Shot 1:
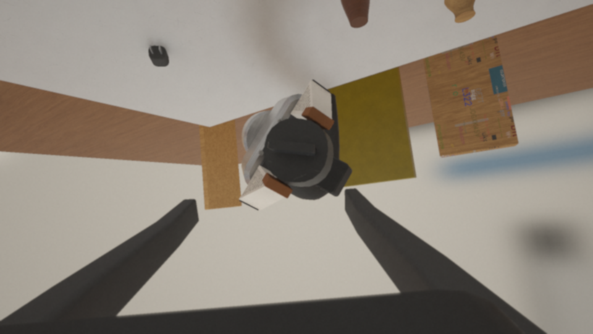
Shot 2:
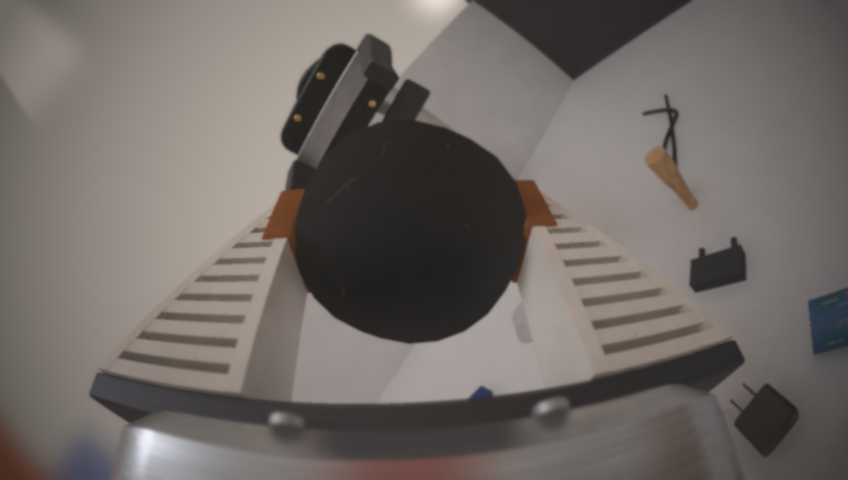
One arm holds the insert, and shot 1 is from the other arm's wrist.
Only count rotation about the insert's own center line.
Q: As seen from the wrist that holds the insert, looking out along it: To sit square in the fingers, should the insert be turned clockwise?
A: No
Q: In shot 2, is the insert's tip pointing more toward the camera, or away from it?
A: Away
